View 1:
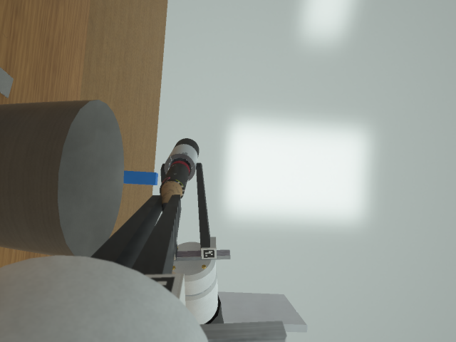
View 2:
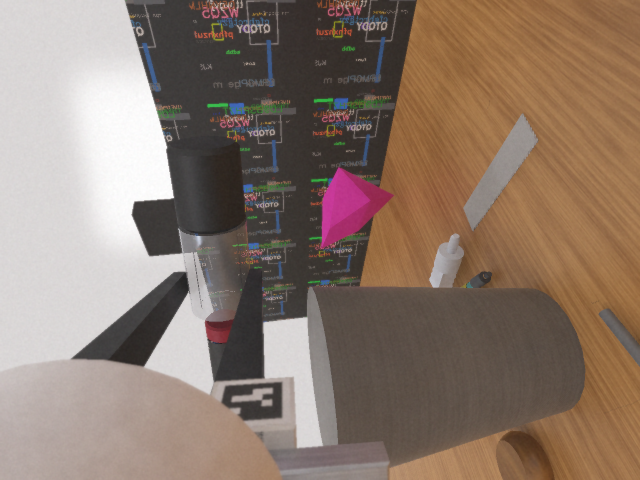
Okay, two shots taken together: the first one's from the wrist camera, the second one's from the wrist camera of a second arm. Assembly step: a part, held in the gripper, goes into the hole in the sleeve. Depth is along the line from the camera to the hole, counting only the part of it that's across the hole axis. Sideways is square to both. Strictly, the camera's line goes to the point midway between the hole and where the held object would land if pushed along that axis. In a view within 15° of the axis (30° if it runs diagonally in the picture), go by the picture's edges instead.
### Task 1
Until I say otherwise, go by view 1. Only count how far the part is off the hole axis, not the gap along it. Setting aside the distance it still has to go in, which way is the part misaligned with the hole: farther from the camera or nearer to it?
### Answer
Nearer
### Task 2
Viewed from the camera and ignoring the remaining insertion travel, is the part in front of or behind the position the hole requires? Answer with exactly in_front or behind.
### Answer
in_front
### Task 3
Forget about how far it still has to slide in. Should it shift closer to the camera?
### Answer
No
